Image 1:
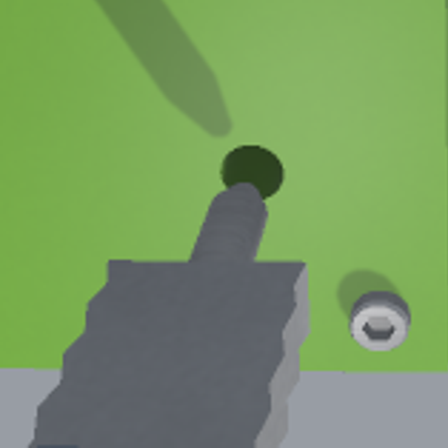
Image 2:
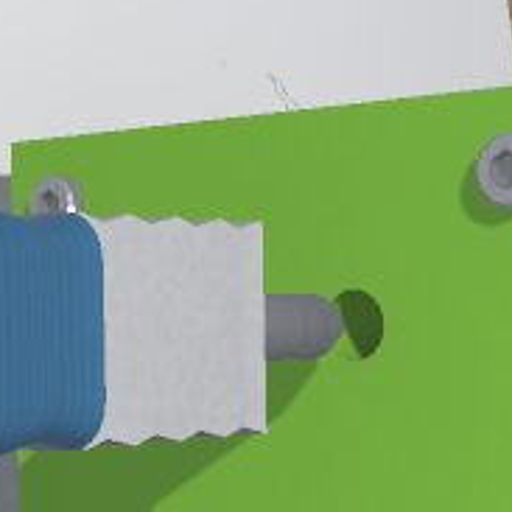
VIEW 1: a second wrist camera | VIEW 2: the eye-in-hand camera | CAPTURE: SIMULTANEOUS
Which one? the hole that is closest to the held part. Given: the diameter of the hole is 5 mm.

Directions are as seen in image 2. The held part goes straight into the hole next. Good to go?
Yes. It's lined up and straight, so push it straight in.
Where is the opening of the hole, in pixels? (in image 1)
[252, 173]
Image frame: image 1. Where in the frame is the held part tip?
[244, 194]
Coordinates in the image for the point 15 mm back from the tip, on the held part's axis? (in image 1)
[194, 342]
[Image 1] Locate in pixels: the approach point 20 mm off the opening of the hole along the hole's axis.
[184, 370]
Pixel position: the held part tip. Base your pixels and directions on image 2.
[331, 325]
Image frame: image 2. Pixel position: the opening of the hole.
[354, 325]
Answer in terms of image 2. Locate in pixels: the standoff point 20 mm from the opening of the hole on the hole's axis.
[162, 329]
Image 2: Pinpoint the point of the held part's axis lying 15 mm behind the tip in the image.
[187, 328]
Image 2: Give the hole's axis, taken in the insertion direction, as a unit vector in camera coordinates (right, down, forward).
[0.63, -0.01, 0.78]
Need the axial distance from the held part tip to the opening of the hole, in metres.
0.0027
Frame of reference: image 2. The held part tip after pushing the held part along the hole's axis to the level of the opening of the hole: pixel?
[354, 325]
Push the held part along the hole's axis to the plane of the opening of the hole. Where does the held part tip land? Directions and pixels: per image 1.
[252, 173]
